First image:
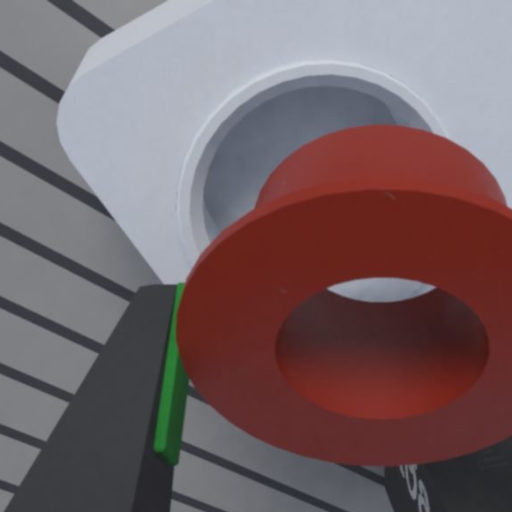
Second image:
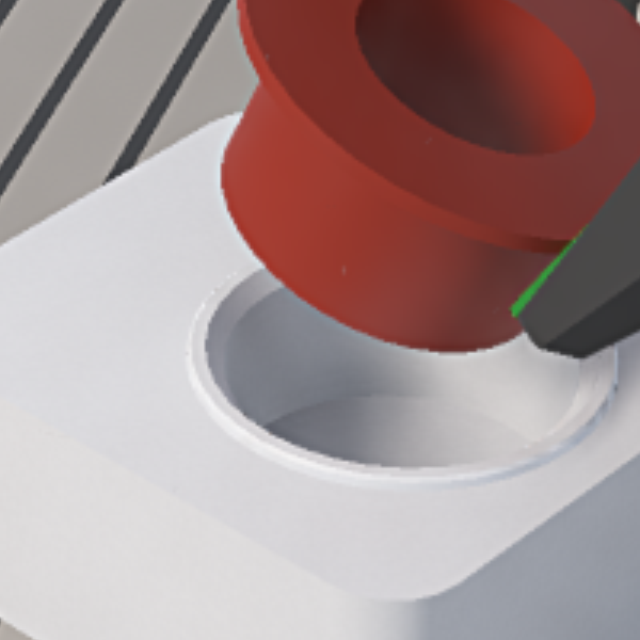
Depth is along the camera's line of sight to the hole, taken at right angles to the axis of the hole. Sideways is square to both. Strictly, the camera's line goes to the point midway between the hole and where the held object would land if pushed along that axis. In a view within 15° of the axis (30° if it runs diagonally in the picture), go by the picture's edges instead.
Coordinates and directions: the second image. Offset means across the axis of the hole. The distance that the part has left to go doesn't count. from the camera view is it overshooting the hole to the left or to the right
to the left

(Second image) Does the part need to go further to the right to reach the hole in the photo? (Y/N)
Y

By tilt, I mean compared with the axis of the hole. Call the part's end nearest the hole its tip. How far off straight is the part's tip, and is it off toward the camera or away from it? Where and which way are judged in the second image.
5°, away from the camera

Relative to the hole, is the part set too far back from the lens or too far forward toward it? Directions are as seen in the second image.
Too far back from the lens, 5.4 mm.

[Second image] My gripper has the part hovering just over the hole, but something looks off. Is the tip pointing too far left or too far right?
Too far left.

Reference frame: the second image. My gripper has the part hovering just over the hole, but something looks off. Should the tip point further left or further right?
Further right.
